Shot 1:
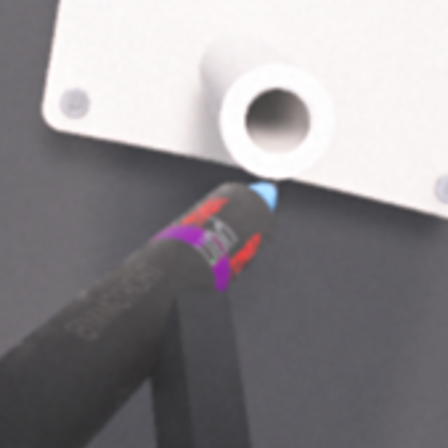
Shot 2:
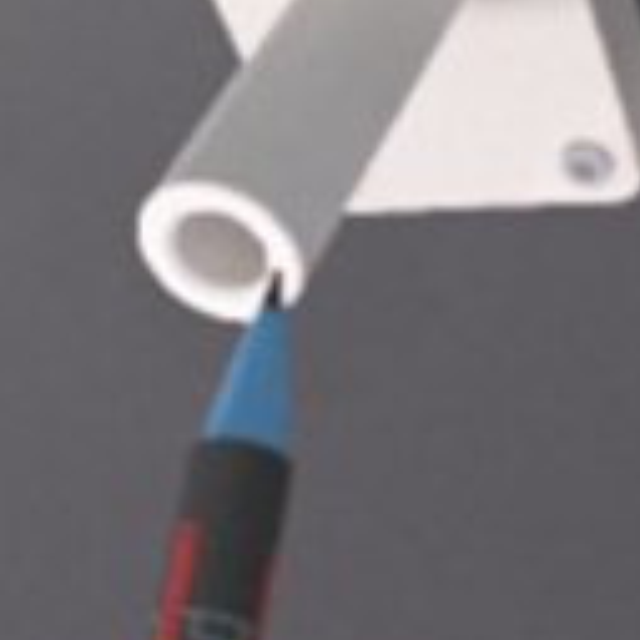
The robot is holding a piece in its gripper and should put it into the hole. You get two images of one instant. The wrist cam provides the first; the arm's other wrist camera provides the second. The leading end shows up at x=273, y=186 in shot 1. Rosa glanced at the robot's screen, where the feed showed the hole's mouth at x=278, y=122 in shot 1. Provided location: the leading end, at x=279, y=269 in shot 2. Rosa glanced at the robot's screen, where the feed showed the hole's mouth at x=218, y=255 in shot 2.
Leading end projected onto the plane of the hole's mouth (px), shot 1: x=270, y=180
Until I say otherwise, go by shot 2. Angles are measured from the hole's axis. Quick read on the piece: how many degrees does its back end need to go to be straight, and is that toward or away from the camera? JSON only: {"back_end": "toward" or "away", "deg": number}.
{"back_end": "toward", "deg": 11.5}
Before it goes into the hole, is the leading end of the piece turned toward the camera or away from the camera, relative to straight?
toward
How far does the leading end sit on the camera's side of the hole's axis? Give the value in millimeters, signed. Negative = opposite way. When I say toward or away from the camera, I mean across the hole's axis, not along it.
6
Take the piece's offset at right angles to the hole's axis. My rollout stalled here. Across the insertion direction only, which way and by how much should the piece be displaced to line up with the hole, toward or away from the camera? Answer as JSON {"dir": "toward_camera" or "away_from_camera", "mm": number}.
{"dir": "away_from_camera", "mm": 6}
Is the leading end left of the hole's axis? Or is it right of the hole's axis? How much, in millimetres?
5 mm right
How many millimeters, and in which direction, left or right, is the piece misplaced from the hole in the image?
5 mm, right
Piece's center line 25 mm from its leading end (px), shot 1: x=218, y=238
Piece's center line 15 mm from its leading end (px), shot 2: x=246, y=433
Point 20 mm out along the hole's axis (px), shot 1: x=303, y=155
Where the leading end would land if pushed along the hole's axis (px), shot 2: x=293, y=244
